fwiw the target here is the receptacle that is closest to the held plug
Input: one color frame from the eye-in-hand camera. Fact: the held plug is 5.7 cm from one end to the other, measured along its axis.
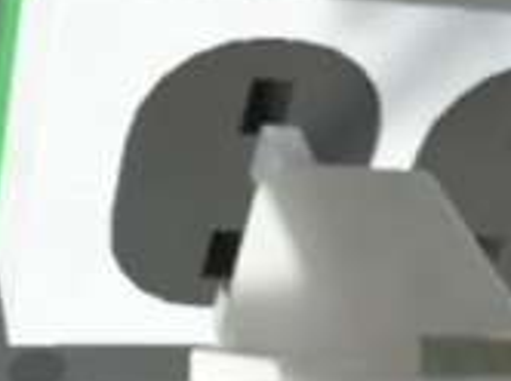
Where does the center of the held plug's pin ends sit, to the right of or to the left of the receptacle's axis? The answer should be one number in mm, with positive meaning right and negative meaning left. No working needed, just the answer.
-1.6

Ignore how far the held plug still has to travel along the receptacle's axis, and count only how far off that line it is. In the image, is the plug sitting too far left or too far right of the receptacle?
Left

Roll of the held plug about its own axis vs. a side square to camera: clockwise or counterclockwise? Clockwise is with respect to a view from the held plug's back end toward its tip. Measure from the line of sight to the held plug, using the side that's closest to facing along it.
Clockwise

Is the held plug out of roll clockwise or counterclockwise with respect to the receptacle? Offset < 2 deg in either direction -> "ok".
ok

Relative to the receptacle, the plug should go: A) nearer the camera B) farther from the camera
B

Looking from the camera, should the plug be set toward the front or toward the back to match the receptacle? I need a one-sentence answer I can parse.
It should be set toward the back.

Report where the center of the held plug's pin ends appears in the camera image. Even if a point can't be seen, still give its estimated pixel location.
[250, 229]

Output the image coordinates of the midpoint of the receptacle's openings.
[245, 184]

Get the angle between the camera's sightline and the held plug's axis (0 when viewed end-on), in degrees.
41 deg

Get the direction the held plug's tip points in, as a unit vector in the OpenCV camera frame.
[-0.26, -0.64, 0.72]

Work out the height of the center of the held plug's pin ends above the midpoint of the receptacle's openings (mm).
10.0 mm

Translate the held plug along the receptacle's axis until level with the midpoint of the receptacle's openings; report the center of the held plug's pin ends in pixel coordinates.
[228, 178]
